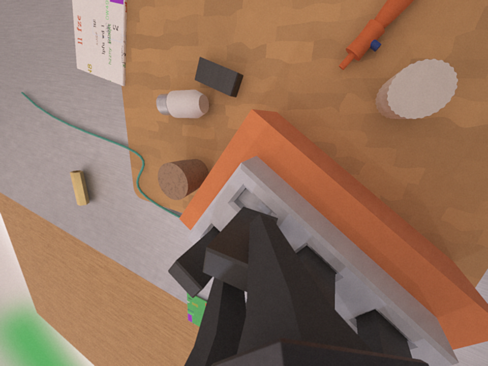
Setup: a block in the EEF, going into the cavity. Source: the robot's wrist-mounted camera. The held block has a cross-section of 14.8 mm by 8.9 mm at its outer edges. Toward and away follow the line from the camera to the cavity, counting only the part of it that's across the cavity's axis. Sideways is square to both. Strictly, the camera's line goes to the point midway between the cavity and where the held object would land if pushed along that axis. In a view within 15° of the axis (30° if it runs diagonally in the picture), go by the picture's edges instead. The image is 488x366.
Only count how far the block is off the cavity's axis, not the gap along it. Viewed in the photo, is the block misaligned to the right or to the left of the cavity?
Right
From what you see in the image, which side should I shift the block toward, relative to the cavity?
The left
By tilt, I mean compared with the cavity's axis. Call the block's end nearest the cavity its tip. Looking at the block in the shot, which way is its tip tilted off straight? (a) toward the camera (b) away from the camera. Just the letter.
b
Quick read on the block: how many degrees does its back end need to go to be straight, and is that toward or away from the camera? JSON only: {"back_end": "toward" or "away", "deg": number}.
{"back_end": "away", "deg": 4}
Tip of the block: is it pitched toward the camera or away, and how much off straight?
Away, 4°
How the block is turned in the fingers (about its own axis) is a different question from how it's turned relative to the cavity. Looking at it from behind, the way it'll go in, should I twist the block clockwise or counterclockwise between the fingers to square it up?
clockwise
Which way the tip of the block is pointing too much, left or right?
It points too much to the left.
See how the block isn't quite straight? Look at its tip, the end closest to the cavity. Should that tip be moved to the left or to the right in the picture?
Right
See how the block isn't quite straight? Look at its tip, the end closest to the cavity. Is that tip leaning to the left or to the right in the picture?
Left
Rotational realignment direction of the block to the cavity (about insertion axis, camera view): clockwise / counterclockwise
clockwise
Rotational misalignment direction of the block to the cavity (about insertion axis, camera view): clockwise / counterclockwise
counterclockwise
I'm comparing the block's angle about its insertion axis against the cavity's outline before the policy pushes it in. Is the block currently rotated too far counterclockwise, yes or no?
Yes.
